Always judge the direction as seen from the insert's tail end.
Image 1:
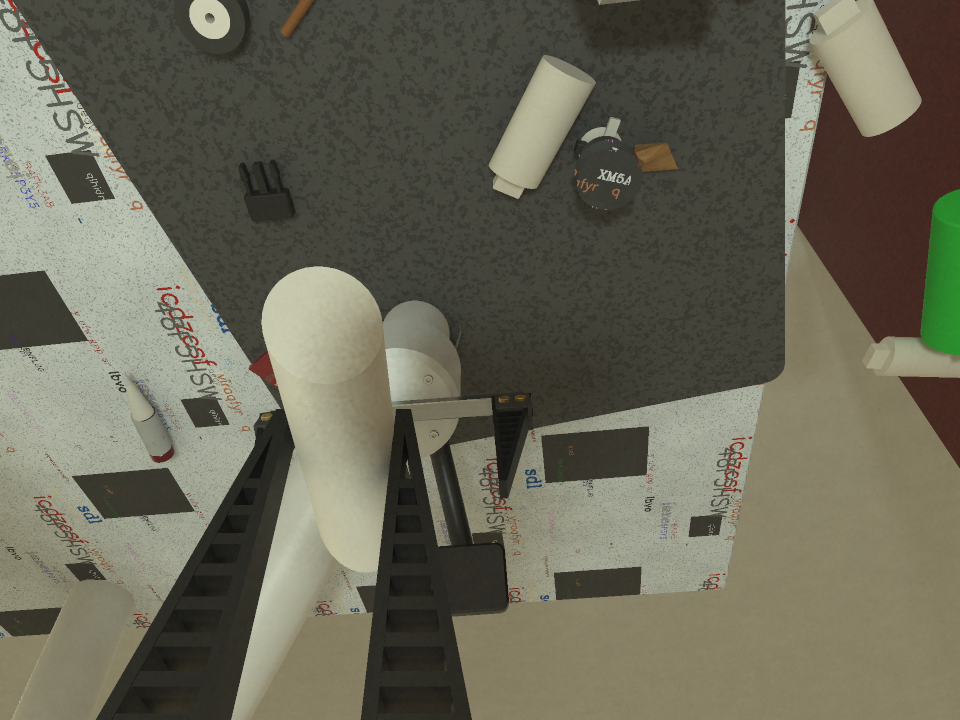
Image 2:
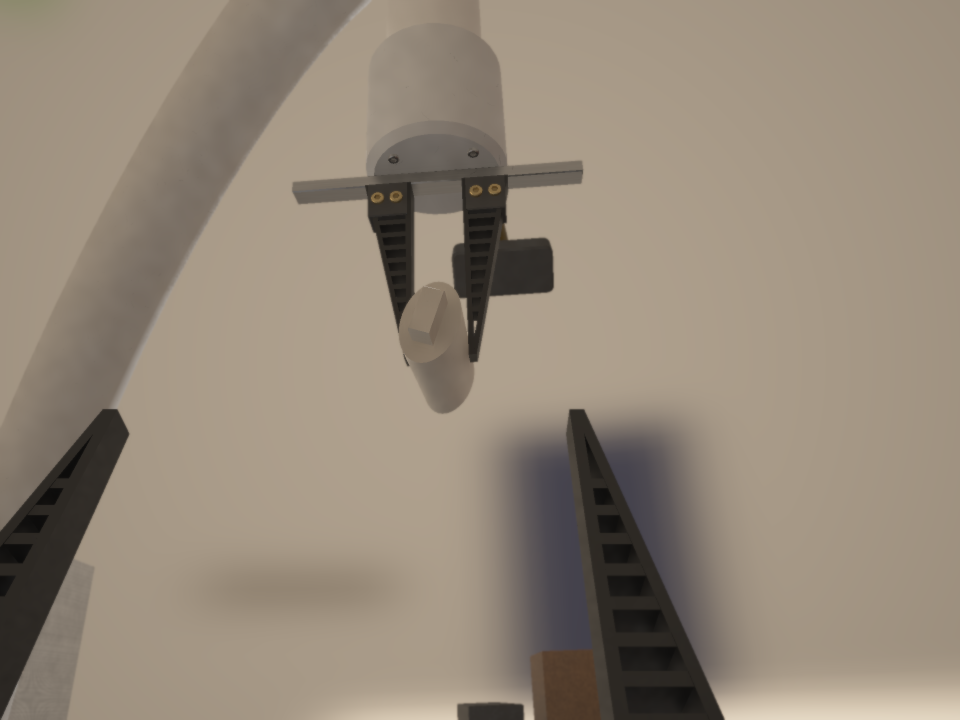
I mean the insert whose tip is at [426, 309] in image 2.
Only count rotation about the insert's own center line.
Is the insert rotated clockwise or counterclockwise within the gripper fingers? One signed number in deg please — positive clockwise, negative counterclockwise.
-20
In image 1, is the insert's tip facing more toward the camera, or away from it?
Away
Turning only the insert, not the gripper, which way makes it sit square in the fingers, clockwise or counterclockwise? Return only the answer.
Clockwise
